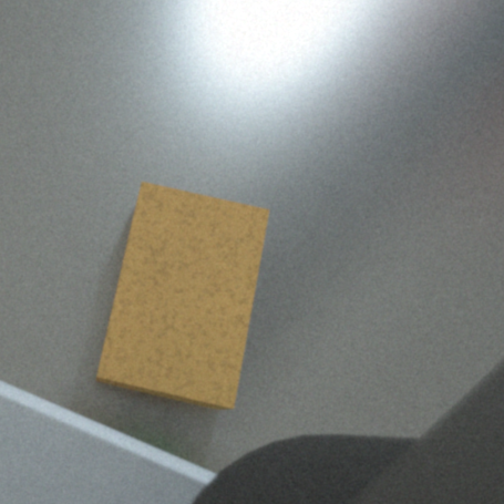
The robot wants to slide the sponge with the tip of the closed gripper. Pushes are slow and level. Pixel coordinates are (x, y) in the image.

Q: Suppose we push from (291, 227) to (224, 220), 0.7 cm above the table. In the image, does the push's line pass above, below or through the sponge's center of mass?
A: Above it

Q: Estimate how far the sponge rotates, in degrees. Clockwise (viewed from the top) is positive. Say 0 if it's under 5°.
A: -19
